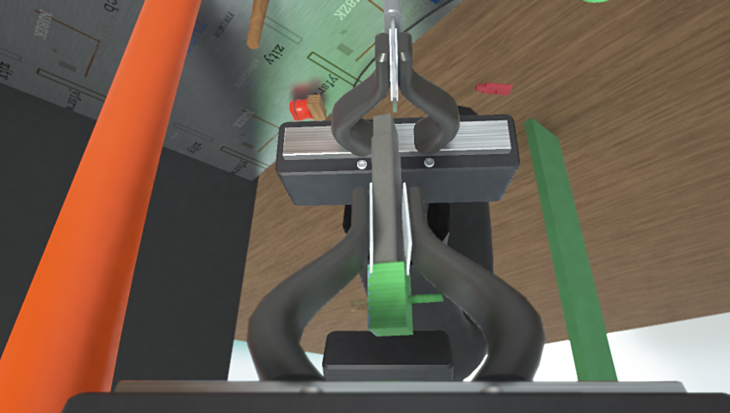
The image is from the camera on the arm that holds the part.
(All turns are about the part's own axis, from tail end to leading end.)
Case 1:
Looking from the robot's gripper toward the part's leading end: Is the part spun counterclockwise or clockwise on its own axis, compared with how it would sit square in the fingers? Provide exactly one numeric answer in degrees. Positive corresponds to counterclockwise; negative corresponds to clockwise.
14

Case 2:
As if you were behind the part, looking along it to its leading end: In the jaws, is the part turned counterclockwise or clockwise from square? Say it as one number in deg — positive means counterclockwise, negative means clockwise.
14
